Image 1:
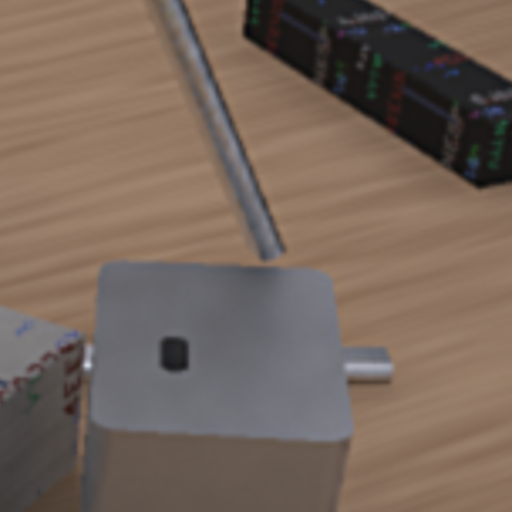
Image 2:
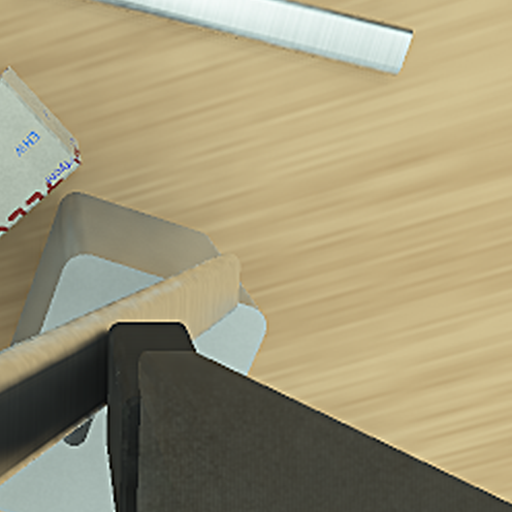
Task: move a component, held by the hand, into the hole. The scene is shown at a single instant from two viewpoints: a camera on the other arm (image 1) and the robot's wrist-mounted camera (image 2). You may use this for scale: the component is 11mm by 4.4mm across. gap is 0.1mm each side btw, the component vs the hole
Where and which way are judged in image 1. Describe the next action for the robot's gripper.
Swing the component's back end 28° right, pivoting on its leading end. Roll it 19° clockwise, as seen from its back end. Move the component 12.5 mm left and 35.8 mm closer to the camera. Then guide it straight in.
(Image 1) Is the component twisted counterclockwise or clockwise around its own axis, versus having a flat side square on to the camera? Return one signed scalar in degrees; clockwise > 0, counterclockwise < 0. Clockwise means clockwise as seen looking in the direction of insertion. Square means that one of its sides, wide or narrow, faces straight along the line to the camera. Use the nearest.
-11
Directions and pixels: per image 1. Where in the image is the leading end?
[266, 248]
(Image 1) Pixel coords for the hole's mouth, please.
[174, 354]
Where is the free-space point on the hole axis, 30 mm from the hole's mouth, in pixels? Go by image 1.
[195, 174]
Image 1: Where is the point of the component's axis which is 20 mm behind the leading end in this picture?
[223, 146]
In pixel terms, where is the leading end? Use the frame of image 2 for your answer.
[226, 283]
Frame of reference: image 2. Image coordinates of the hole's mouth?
[79, 420]
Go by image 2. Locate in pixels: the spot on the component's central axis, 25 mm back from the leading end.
[187, 306]
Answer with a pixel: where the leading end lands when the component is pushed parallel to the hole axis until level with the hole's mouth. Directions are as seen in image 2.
[224, 280]
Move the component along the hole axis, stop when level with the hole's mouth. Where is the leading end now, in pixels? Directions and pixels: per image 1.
[265, 257]
